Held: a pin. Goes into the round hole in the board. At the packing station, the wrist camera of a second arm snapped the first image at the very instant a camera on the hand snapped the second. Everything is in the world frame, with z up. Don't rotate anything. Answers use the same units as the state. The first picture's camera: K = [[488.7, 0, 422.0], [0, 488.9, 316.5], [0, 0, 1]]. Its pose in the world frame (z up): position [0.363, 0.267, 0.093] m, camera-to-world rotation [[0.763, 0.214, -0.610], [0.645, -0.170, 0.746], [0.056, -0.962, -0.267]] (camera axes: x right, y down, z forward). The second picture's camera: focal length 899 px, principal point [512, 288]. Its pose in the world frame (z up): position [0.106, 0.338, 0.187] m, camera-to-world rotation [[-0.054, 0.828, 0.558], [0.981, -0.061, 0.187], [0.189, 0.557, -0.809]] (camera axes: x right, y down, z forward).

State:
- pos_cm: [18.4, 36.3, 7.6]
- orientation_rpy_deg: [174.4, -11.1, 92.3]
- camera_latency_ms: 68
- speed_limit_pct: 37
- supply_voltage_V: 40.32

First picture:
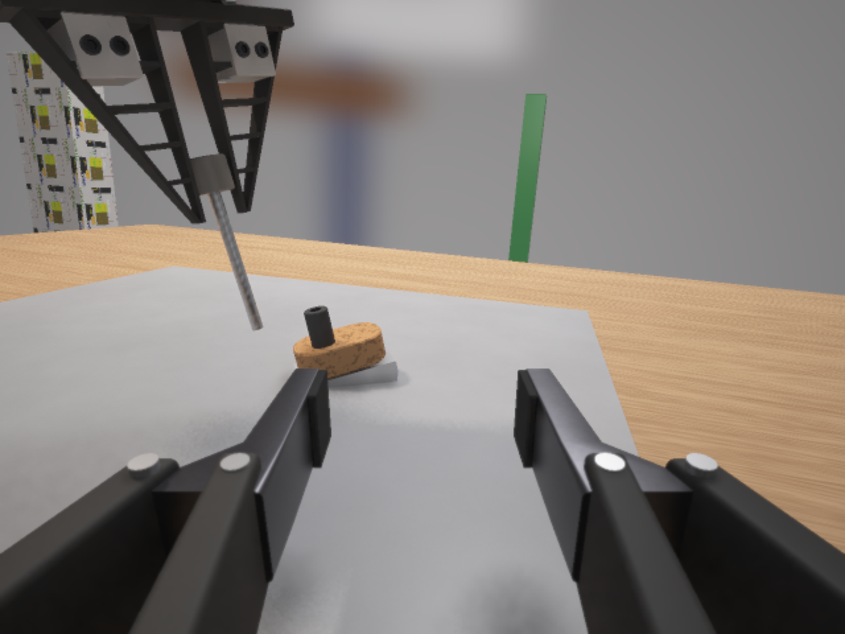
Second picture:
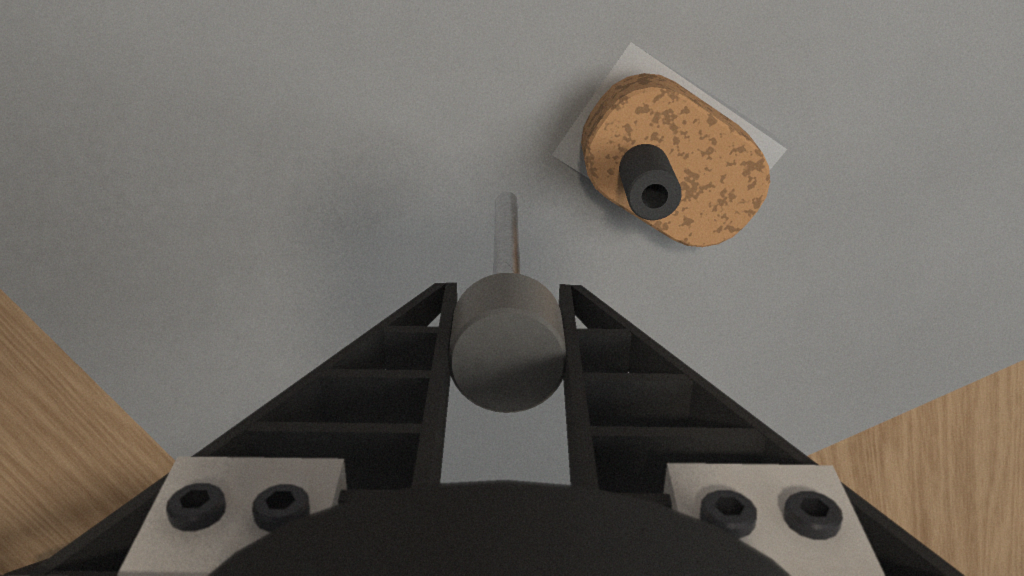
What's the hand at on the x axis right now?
18.4 cm
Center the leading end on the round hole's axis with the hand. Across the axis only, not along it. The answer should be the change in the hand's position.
[-0.2, 2.9, 0.6]
